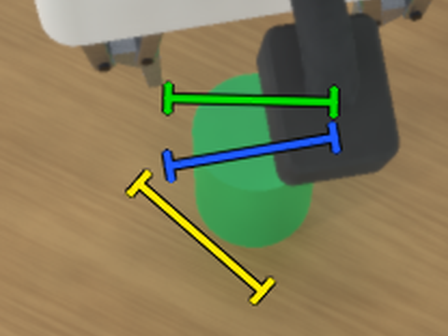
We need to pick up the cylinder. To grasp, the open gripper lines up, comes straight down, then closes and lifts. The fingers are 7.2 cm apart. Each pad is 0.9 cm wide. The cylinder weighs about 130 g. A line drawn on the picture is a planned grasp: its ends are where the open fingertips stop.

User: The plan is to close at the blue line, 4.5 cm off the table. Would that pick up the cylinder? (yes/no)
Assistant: yes
